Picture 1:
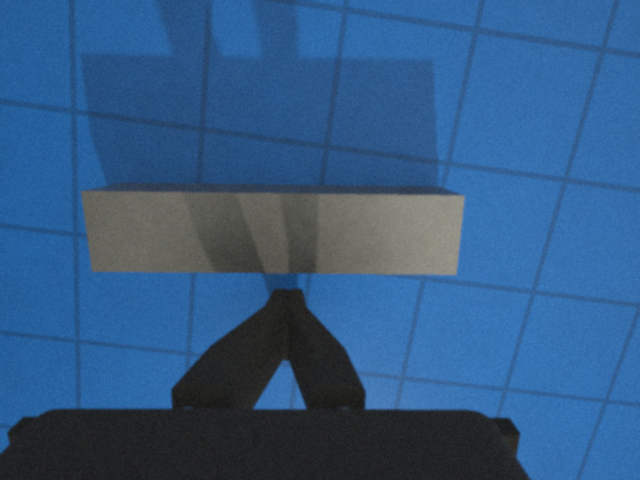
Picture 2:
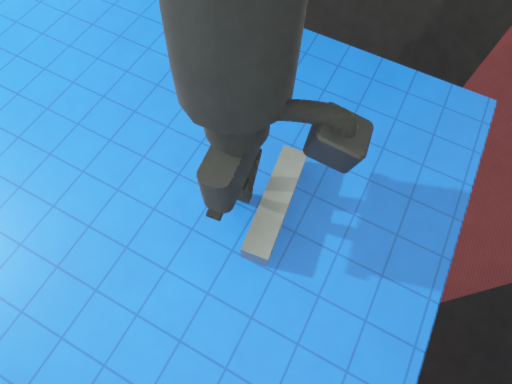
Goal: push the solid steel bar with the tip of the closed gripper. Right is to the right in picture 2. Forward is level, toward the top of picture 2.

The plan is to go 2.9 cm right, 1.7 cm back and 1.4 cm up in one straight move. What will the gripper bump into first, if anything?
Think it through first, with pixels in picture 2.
Path of the gripper's tip: (240, 195) to (268, 205)
Height above the table: 0.8 cm to 2.3 cm
After 1.5 cm, a finger hits the solid steel bar at (264, 192).
Answer: The solid steel bar
